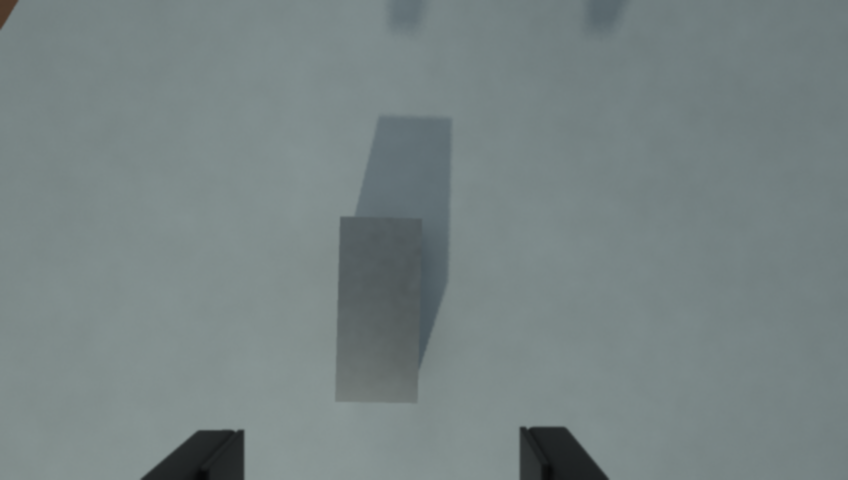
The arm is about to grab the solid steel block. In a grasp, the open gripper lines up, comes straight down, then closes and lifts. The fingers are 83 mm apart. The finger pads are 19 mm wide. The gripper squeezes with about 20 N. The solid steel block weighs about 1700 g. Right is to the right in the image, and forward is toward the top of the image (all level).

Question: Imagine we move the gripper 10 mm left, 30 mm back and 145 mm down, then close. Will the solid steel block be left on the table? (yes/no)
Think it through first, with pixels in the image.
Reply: Open fingertips: [311, 405] and [451, 404]
Their height above the table: 13 mm
Way in: clear.
Between the pads: nothing. They close 4 mm to the side of it.
Answer: yes

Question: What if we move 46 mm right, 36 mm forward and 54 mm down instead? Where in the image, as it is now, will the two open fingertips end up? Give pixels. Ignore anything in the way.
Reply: [403, 314] and [601, 313]

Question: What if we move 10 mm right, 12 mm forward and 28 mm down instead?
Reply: [301, 391] and [531, 389]

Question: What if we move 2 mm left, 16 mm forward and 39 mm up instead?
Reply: [178, 462] and [548, 458]

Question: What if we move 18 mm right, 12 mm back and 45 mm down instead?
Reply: [330, 442] and [540, 440]
